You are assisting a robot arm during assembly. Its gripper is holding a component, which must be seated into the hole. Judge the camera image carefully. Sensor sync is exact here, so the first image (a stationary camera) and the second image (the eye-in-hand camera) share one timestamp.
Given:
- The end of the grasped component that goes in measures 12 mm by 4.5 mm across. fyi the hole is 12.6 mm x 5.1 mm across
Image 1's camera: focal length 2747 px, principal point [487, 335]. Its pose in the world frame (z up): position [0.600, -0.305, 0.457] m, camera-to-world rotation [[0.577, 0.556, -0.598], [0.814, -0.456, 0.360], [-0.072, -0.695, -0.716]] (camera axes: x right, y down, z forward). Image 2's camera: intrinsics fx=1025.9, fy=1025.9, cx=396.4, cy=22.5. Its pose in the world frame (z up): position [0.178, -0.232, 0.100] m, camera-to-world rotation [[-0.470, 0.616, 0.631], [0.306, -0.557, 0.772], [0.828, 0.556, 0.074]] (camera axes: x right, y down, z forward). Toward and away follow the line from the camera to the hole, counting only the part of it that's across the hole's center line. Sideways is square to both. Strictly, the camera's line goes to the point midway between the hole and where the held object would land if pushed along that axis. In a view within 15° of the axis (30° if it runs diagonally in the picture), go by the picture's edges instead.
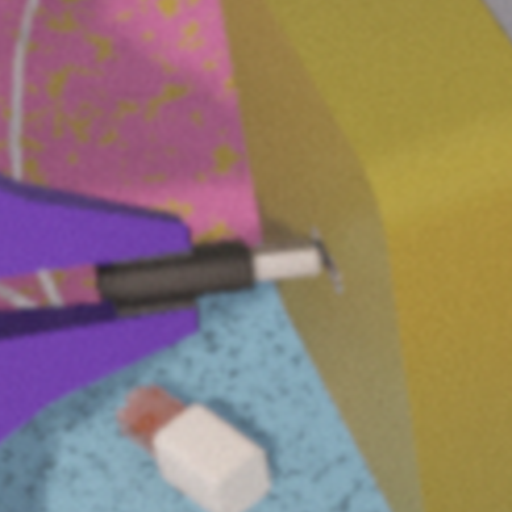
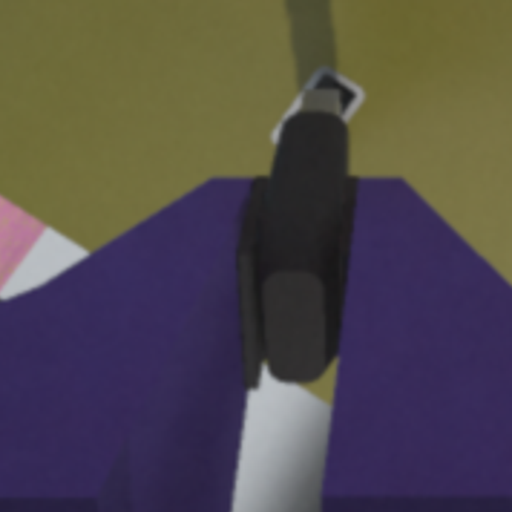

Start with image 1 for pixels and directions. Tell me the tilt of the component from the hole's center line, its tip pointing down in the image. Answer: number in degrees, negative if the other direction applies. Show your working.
Tip at [314, 256]
30 mm back along its center line: [150, 275]
If it were straight, that would be at [159, 309]
The difference has a component of 35.4 px up in the image
At about 5.57 px/mm, that's 35.4 / 5.57 = 6.4 mm
Its rear end leans asin(6.4 / 30) = 12° that way, so its tip points down in the image
Answer: +12

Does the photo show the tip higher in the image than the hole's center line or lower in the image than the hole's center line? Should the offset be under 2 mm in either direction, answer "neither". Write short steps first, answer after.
Tip at [314, 256], hole at [326, 258]
Gap along the axis ≈ 2.2 mm
Pushed straight in, it lands at [325, 252]
Its miss has a component of 6.2 px up in the image
Scale that way ≈ 5.49 px/mm
Offset = 6.2 / 5.49 = 1.1 mm
Answer: neither

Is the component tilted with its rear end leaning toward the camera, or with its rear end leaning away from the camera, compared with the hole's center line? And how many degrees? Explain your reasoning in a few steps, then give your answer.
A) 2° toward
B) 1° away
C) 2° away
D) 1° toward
If it were straight, the component would be seen about 80° from end-on
It's seen about 82° from end-on
Its rear end leans 82 - 80 = 2° away from the camera, so its tip points toward the camera
Answer: C

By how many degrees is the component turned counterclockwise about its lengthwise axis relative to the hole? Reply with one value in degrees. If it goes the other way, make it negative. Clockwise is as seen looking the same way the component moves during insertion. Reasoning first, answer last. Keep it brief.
Across its tip, its midline runs from [312, 244] to [315, 268]
Matched to the hole, that would run from [314, 246] to [314, 265]
So it's rolled about 33° counterclockwise
Answer: +33

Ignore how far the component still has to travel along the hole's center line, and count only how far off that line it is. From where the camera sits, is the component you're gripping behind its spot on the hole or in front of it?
In front

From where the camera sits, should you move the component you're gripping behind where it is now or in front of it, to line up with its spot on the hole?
Behind

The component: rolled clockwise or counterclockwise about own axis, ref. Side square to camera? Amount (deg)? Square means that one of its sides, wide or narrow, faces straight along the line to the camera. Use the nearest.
Hard to tell from this view: somewhere between 28° clockwise and 2° counterclockwise. I'd look again from closer, or from another side.
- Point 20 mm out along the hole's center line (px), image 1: [224, 293]
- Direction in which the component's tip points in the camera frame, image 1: [0.97, -0.12, 0.20]
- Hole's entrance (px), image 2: [317, 116]
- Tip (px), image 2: [323, 132]
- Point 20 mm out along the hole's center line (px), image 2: [269, 205]
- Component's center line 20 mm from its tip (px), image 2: [311, 215]
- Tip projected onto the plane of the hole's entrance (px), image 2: [327, 123]

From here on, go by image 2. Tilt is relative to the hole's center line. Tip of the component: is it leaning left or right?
Left.

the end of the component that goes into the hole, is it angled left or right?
left
